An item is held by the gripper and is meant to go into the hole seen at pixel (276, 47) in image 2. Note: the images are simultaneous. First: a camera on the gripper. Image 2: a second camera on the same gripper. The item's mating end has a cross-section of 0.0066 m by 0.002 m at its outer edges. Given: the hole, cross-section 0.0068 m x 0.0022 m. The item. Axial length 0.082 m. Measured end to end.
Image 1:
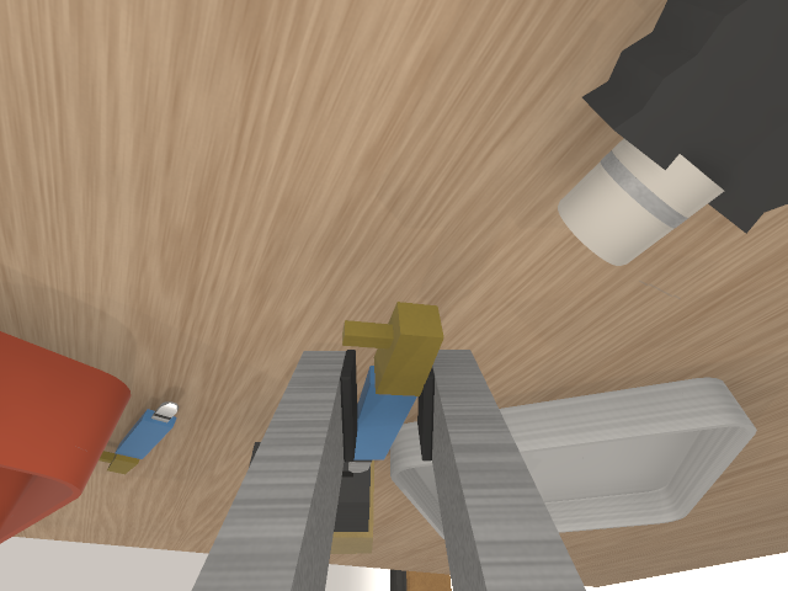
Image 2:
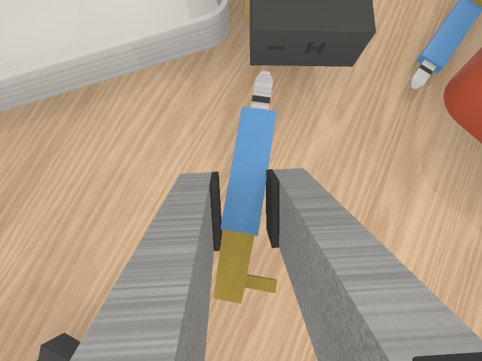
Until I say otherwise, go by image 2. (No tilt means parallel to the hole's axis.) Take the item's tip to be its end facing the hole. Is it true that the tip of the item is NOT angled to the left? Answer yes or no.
yes

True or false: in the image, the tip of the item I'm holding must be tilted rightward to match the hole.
False

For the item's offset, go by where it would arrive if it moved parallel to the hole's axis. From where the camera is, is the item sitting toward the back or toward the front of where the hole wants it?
front

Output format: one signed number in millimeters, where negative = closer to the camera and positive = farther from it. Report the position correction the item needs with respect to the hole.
4

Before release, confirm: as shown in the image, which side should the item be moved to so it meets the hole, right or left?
Right

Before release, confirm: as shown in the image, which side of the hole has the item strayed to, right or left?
Left

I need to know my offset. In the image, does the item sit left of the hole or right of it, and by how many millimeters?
Left of it, 4 mm
